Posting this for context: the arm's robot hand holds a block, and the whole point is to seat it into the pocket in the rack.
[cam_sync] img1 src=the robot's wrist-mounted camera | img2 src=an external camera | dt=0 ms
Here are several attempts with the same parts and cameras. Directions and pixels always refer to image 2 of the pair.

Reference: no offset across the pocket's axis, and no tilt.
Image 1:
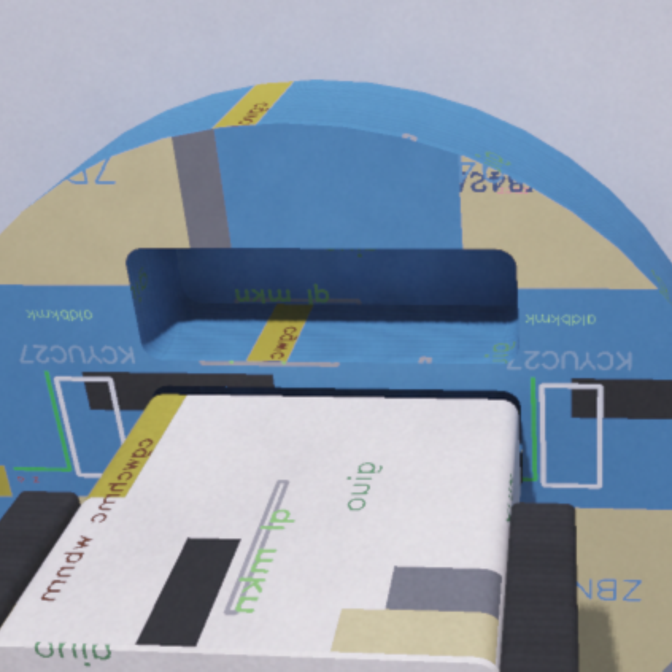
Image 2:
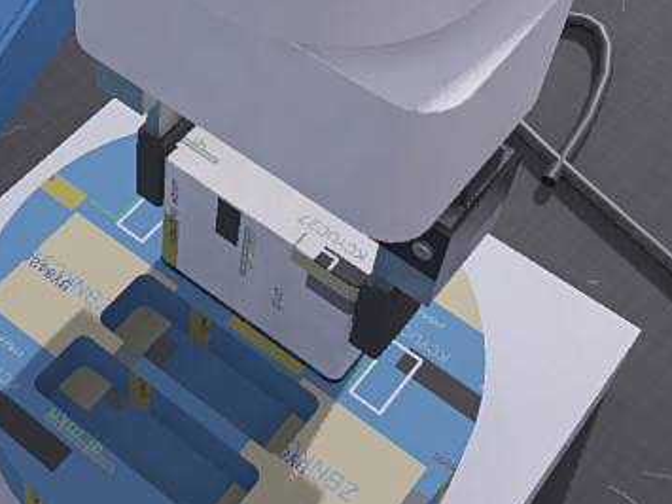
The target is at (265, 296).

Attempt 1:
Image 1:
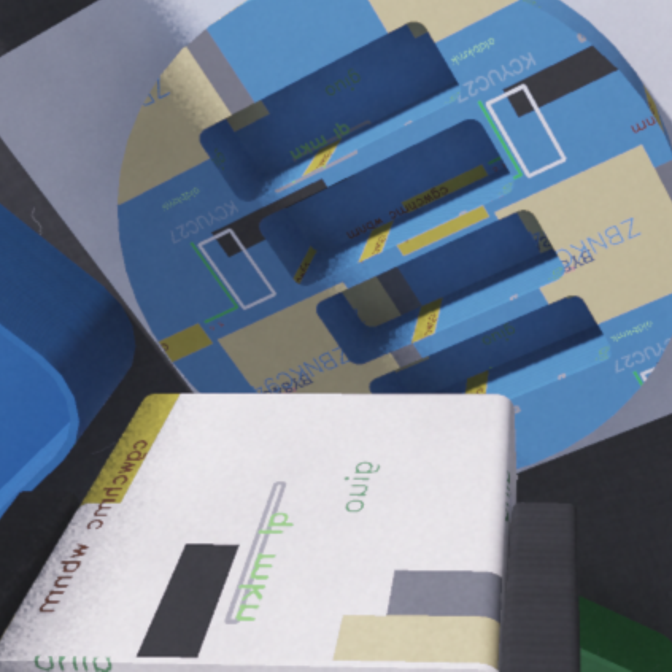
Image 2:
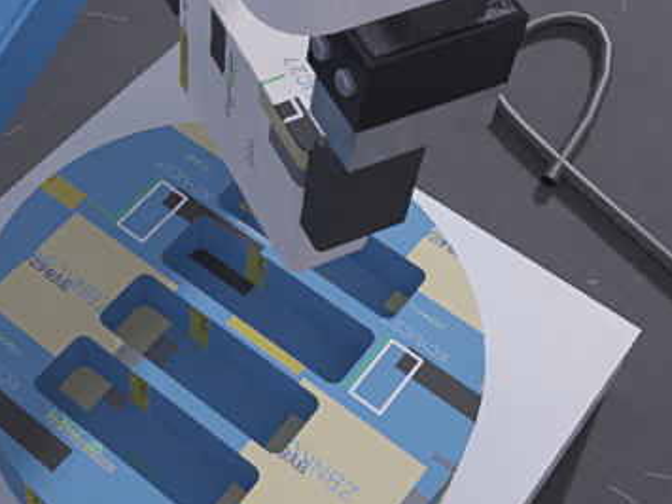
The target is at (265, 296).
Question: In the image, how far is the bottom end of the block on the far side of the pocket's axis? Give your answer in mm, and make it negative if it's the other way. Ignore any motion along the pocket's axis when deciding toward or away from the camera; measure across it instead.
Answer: -7.3

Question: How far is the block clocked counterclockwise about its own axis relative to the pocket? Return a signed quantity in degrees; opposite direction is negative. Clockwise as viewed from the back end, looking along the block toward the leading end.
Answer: -27

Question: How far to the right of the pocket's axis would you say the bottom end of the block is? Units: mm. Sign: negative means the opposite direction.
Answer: -4.1

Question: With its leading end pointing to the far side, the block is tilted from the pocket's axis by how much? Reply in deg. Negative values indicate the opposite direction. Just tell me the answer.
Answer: 2

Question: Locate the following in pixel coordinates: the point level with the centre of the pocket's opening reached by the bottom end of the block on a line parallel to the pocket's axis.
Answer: (246, 317)

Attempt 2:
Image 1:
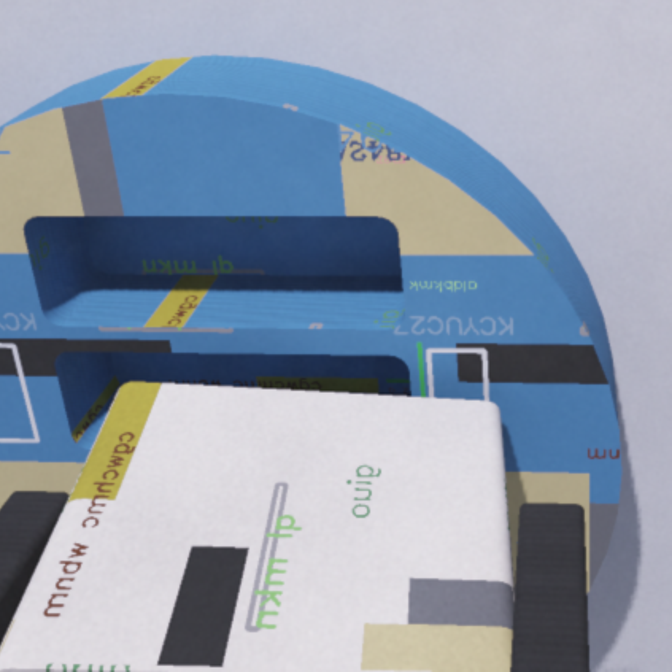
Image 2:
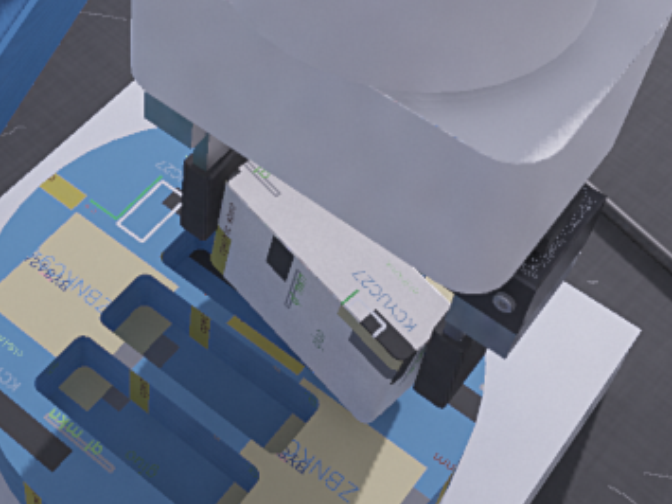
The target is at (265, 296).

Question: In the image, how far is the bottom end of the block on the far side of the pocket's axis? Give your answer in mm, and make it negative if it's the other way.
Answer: -7.6

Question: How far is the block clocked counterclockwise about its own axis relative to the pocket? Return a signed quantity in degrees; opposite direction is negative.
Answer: -9

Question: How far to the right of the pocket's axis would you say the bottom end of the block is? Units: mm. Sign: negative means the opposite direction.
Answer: 12.4

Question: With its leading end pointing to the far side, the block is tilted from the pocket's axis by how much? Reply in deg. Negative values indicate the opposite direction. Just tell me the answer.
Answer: 8

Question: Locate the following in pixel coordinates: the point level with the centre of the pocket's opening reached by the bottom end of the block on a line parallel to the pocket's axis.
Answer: (307, 330)

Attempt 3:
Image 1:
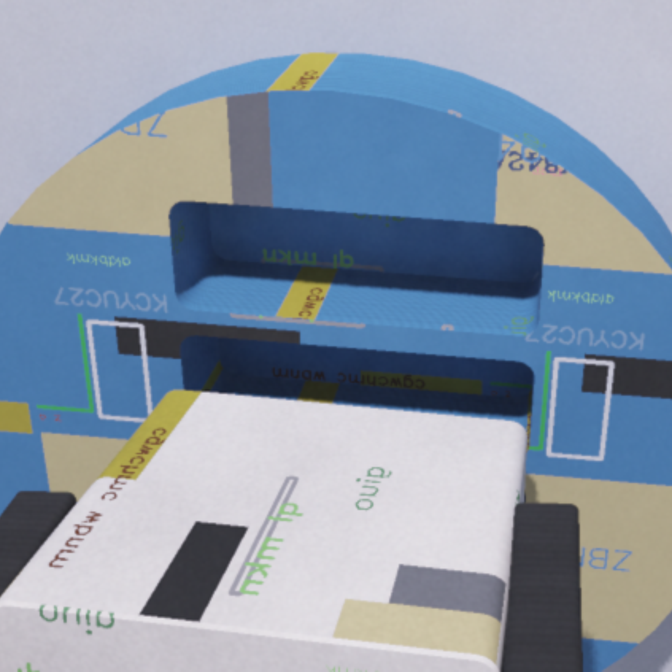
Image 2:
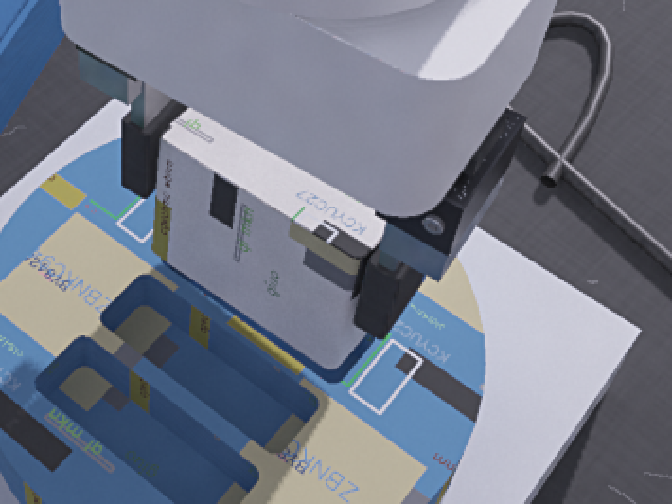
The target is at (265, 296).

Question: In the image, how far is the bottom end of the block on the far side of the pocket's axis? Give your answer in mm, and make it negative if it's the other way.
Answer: -3.4

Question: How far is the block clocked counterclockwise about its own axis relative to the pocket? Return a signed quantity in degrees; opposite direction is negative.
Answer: 1

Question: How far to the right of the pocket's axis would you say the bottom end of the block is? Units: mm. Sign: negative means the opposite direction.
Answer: -2.1

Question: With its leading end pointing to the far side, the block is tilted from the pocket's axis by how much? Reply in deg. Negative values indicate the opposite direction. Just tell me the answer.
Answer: -6

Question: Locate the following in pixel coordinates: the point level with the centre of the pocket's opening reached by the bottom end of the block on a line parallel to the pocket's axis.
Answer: (255, 305)
